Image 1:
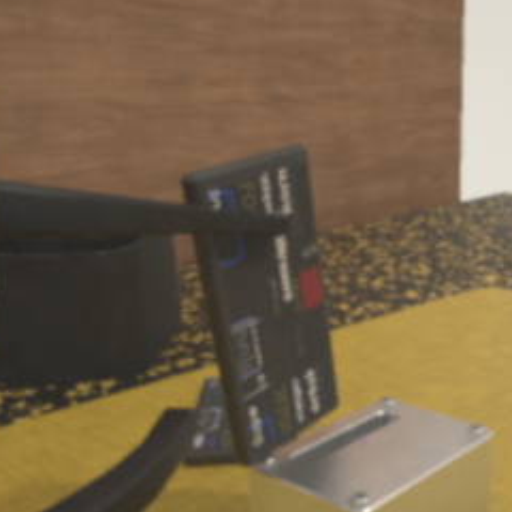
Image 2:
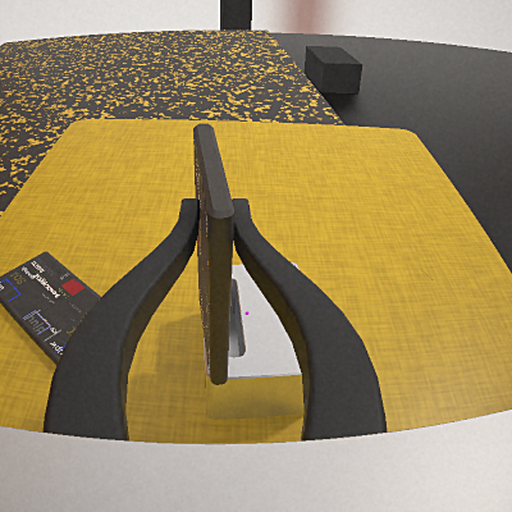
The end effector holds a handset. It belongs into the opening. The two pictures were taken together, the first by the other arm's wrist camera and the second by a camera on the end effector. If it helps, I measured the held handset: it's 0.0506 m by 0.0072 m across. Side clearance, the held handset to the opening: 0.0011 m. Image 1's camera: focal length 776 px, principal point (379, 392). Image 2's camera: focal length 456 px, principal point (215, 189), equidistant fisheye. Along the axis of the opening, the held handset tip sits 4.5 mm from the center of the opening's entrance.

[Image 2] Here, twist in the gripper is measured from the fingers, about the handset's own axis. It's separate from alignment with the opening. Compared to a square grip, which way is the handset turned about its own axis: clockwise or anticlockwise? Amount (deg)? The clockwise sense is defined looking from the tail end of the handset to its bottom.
anticlockwise, 7°
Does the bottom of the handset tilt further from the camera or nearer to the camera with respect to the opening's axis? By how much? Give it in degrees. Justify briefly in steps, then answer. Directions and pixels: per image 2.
If it were straight, the handset would be seen about 40° from end-on
It's seen about 34° from end-on
Its tail end leans 40 - 34 = 6° nearer to the camera, so its bottom points further from the camera
Final answer: further, 6°
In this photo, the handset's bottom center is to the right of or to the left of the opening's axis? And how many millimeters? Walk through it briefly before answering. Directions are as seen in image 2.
Bottom at (212, 337), opening at (231, 314)
Gap along the axis ≈ 4.5 mm
Pushed straight in, it lands at (212, 343)
Its miss has a component of 18.0 px to the left
Scale that way ≈ 2.12 px/mm
Offset = 18.0 / 2.12 = 8.5 mm
Final answer: left, 8.5 mm
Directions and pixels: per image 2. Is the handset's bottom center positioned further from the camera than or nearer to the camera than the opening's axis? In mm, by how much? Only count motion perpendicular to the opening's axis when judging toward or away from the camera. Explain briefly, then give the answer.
Image 2: bottom at (212, 337), opening at (231, 314)
Image 1: bottom at (291, 434), opening at (347, 436)
Let g be the gap along the axis, d the offset away from image 2's camera, and s the offset to the right in image 2
s ≈ -8.5 mm
In image 2 it looks -11.2 mm out along the axis: 0.68 g + 0.73 d + 0.02 s = -11.2
In image 1 it looks -19.8 mm across the axis (right is positive): 0.74 d + 0.67 s = -19.8
Solving: g = 4.2 mm, d = -19.1 mm
Final answer: nearer, 19.1 mm
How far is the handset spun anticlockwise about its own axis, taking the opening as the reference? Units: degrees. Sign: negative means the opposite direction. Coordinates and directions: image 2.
4
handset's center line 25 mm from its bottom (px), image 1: (281, 370)
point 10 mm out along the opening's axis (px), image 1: (346, 410)
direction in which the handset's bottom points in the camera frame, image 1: [0.09, 0.89, 0.44]
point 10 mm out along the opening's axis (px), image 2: (231, 299)
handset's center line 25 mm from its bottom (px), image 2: (212, 304)
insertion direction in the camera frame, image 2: [-0.01, 0.85, 0.52]
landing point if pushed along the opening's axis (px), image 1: (292, 446)
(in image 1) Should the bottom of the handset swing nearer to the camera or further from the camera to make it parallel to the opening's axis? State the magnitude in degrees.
nearer, 4°
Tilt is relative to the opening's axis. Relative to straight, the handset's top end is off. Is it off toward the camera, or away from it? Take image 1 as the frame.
toward
